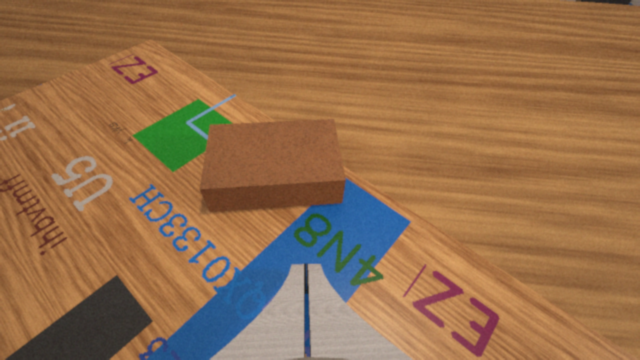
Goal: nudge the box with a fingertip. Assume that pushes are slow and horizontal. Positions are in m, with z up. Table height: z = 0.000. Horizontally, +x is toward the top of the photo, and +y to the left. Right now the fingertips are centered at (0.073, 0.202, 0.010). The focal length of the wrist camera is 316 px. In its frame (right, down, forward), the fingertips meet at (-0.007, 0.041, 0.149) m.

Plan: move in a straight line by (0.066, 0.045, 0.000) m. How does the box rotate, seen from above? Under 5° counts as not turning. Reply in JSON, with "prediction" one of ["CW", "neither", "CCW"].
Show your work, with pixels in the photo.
The push goes from (306, 267) to (234, 160).
In the photo, it goes mostly up.
The center of mass is at (275, 163).
The push's line passes left of the center of mass.
Pushing up, left of the center of mass, turns it clockwise.
Answer: {"prediction": "CW"}
